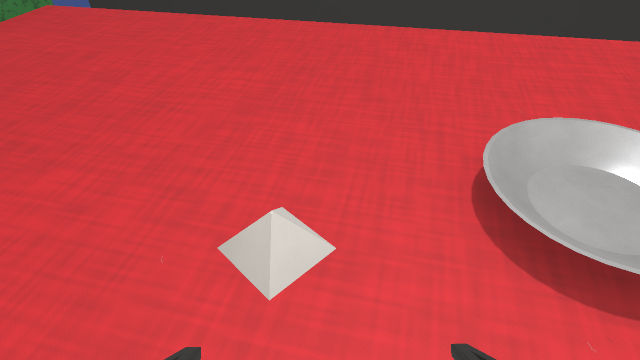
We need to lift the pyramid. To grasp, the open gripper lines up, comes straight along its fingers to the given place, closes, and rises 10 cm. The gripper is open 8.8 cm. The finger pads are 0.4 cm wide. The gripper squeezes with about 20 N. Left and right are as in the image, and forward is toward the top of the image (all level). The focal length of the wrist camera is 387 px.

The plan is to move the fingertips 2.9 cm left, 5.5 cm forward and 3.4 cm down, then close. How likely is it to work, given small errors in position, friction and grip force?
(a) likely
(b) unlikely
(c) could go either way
b

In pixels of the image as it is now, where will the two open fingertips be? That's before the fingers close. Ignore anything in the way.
(185, 281) and (354, 279)

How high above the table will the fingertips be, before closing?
0.4 cm
